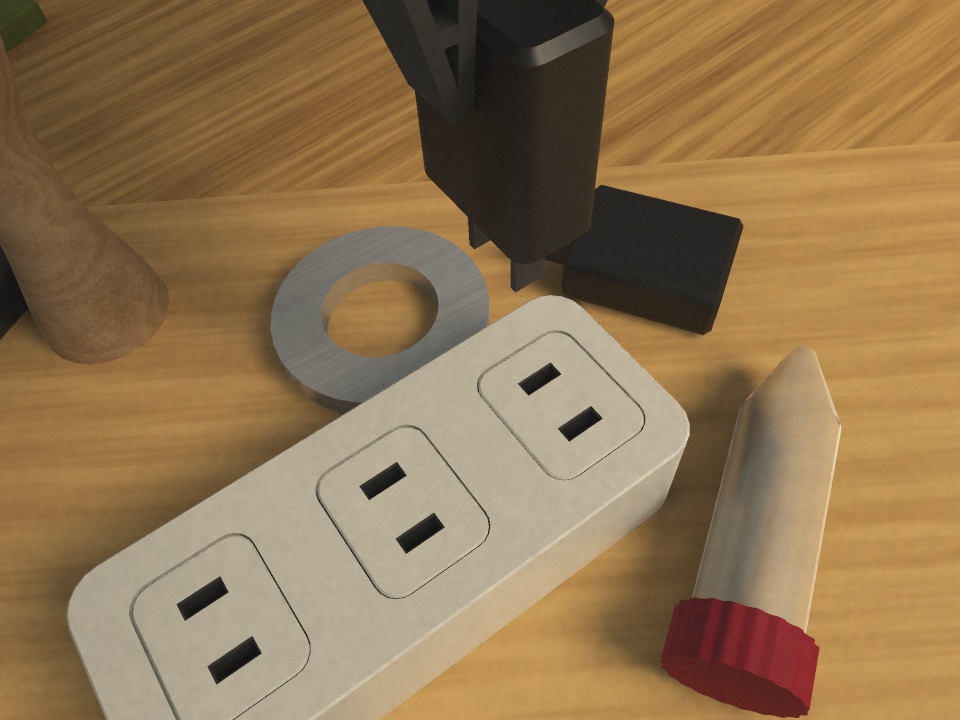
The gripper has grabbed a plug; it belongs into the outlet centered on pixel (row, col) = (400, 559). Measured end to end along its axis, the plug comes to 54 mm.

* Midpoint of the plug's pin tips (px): (506, 261)
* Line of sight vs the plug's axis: 41°
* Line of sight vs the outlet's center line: 30°
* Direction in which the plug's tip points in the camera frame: [0.04, 0.55, 0.83]
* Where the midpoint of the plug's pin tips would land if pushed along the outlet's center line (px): (508, 335)
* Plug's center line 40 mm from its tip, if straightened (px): (500, 77)
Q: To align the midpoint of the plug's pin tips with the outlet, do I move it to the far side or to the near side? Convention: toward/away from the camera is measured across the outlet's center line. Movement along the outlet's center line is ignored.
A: Near side
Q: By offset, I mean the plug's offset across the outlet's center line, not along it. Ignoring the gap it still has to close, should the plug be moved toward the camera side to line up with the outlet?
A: Yes
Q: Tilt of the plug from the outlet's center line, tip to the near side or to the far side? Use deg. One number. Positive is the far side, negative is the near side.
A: 0
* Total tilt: 1°
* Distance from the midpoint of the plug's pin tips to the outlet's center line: 19 mm
